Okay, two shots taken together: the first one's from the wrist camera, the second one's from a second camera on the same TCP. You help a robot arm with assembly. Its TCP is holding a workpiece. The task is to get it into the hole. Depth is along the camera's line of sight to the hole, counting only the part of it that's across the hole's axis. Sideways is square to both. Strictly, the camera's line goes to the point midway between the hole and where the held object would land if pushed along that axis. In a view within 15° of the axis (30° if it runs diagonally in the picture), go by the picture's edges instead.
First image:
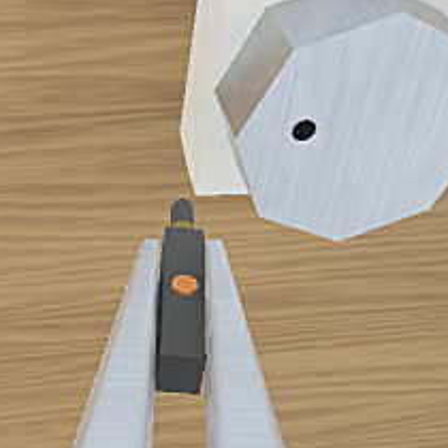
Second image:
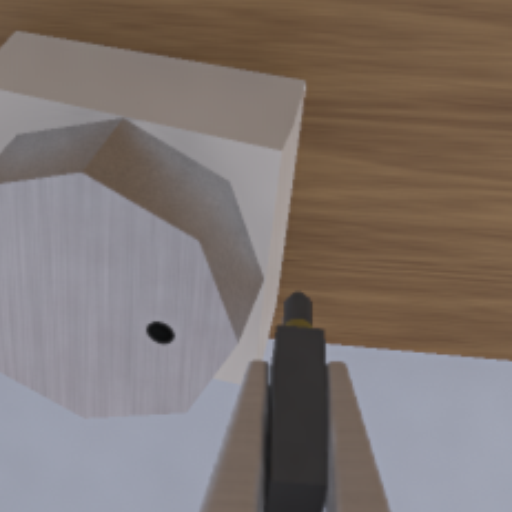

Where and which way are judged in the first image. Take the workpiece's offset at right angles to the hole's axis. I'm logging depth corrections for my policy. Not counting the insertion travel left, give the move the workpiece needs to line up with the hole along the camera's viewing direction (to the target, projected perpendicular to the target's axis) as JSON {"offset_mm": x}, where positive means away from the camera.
{"offset_mm": -3.7}
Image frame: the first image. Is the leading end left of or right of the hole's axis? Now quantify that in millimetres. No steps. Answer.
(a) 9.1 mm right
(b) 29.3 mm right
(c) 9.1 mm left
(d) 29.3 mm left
d
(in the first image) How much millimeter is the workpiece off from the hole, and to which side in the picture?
29.3 mm to the left
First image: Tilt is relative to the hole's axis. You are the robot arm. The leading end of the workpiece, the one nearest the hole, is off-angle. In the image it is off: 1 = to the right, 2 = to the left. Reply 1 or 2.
1
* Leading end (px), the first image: [182, 203]
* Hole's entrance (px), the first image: [304, 130]
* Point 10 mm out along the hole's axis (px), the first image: [319, 158]
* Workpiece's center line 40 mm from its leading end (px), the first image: [180, 354]
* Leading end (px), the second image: [298, 298]
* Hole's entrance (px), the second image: [160, 333]
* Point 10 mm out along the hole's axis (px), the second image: [141, 369]
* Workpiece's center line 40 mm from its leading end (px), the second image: [295, 481]
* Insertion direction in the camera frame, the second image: [0.20, -0.55, 0.81]
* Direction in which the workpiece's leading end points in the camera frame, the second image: [0.00, -0.56, 0.83]
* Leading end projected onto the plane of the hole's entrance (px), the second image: [300, 292]
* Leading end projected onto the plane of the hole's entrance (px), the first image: [181, 198]
